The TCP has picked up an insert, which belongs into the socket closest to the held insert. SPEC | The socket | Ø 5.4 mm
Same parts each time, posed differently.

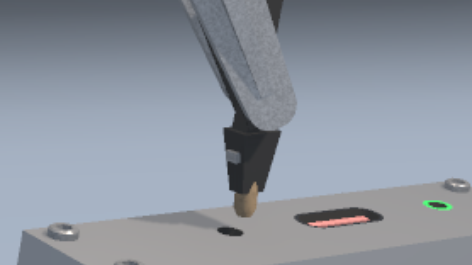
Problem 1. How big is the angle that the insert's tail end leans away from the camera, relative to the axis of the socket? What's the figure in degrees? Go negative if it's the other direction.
2.0
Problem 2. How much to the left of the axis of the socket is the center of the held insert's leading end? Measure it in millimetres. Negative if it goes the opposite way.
-2
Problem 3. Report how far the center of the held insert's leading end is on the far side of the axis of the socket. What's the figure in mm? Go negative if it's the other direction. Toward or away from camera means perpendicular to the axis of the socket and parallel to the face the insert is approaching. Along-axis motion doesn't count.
0
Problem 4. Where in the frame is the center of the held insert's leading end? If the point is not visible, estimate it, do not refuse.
(244, 215)
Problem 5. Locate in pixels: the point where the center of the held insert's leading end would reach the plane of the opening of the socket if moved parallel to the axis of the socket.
(241, 233)

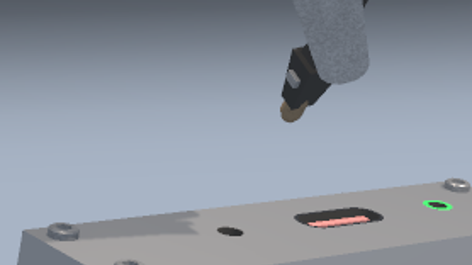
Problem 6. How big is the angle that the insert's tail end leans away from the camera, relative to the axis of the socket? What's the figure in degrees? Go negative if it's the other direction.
-29.2
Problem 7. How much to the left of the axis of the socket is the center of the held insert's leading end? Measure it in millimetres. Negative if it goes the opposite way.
-8
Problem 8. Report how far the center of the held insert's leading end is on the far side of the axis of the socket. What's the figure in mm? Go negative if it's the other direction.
1
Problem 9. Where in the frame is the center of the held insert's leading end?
(288, 117)
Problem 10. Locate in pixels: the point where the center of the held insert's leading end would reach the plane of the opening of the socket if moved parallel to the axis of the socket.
(266, 235)

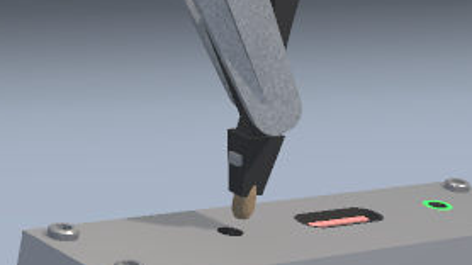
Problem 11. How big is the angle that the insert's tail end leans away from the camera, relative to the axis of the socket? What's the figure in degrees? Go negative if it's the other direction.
0.0
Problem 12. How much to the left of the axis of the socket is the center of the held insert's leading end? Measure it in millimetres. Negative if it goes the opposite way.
-2
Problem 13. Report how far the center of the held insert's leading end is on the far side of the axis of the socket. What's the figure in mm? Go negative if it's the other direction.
0
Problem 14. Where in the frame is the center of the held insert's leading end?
(241, 217)
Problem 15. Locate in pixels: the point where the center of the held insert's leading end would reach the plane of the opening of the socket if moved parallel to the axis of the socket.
(238, 232)
